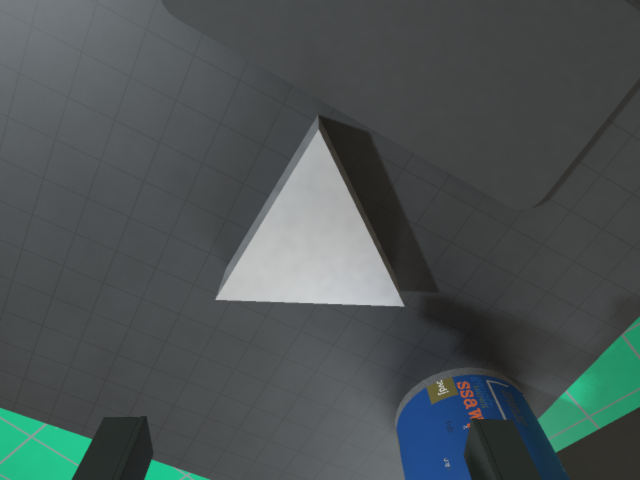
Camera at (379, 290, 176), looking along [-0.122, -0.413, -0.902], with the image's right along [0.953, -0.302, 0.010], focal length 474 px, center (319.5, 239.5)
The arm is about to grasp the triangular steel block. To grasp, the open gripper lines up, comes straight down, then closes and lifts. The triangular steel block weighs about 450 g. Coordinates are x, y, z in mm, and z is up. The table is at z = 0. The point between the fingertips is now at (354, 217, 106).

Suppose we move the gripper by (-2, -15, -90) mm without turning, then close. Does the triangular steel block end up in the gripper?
No
